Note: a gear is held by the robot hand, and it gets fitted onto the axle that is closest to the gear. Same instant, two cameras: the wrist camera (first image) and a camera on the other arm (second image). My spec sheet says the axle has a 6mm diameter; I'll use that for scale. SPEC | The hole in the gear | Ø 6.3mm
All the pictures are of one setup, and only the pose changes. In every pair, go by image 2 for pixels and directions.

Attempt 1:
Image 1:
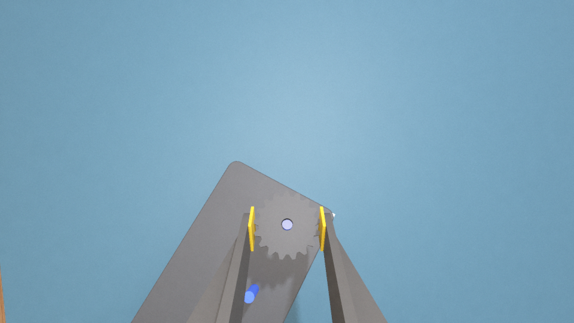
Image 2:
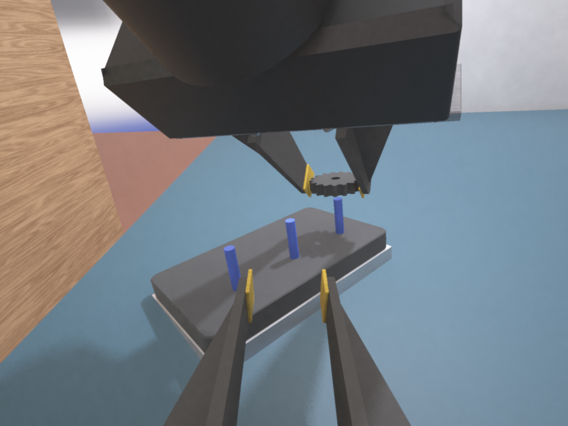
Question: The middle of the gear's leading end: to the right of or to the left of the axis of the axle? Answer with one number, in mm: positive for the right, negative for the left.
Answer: 0
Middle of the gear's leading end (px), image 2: x=336, y=188
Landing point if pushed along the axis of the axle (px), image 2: x=337, y=199
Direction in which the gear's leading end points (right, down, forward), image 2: [0.11, 0.93, 0.35]

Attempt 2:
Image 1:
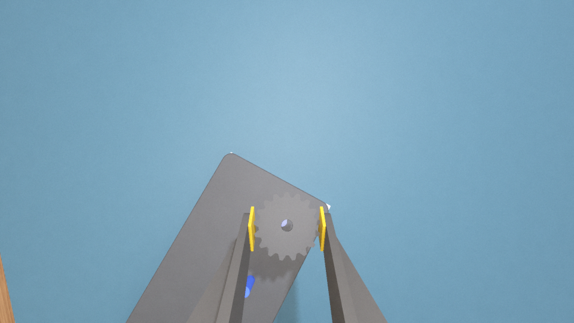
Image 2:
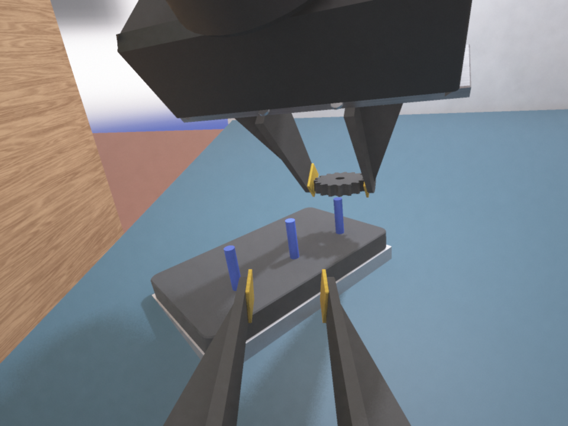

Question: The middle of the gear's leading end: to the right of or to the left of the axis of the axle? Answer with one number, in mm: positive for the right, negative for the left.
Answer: 2
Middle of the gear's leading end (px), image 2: x=340, y=188
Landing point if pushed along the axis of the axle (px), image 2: x=341, y=199
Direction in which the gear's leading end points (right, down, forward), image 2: [0.11, 0.93, 0.34]

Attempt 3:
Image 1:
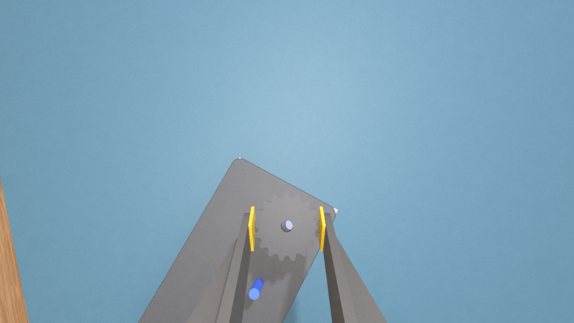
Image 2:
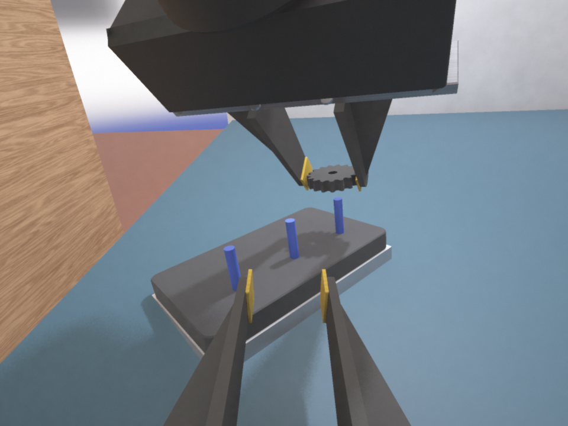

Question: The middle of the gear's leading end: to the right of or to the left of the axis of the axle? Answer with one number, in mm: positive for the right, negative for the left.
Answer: -2
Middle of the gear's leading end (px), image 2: x=333, y=182
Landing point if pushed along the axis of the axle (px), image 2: x=334, y=198
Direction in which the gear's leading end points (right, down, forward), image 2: [0.15, 0.90, 0.41]

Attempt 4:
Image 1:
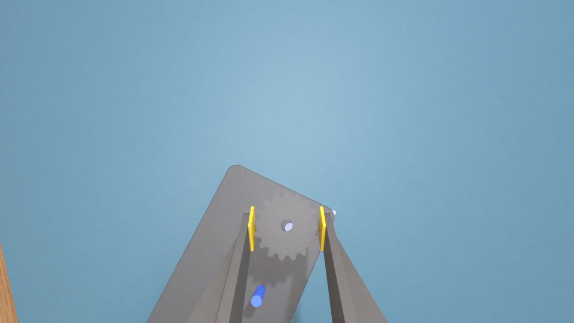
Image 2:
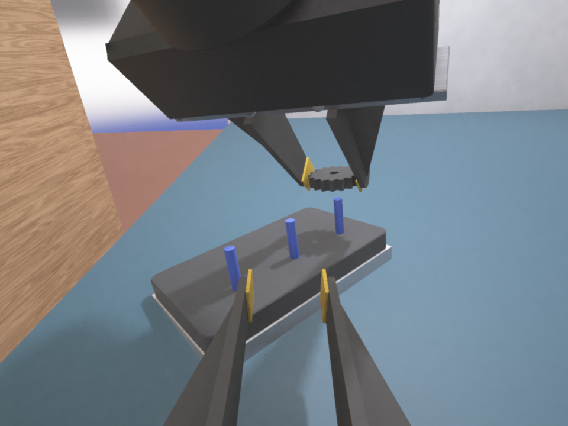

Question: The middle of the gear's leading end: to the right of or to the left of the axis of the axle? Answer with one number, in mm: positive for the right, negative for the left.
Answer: -1
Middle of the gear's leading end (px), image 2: x=334, y=183
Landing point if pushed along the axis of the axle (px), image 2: x=335, y=197
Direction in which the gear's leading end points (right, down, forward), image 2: [0.12, 0.92, 0.38]
